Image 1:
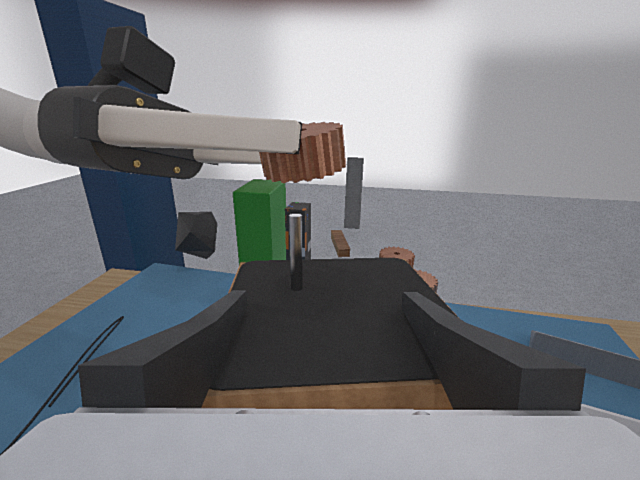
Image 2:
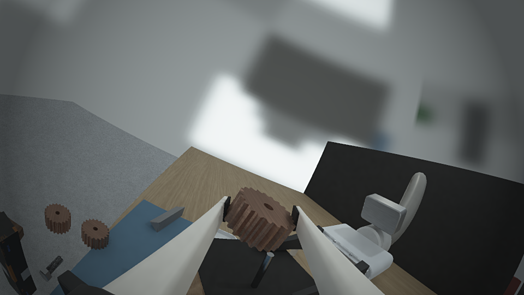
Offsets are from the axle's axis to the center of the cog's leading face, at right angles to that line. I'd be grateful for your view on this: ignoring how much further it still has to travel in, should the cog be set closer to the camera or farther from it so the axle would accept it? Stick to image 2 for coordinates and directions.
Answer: farther
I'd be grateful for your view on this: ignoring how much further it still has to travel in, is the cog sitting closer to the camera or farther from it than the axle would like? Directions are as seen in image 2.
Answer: closer
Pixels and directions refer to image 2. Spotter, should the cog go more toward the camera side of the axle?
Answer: No
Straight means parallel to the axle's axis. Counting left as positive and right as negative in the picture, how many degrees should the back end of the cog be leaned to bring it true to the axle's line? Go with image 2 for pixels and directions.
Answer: 12.7°
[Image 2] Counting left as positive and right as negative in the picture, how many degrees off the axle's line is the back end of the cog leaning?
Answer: -12.7°
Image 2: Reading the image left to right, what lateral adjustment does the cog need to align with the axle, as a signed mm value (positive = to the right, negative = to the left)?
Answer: +22 mm
